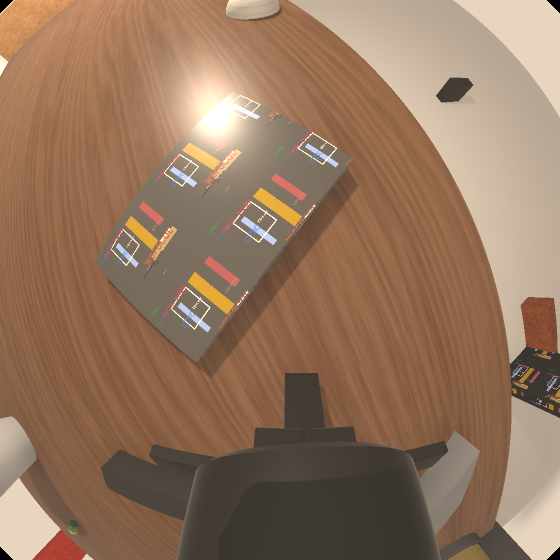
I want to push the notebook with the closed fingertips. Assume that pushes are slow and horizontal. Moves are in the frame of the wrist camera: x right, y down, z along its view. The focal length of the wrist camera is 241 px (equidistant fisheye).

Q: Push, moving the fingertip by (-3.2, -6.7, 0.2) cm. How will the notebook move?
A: It slides along with almost no turn.
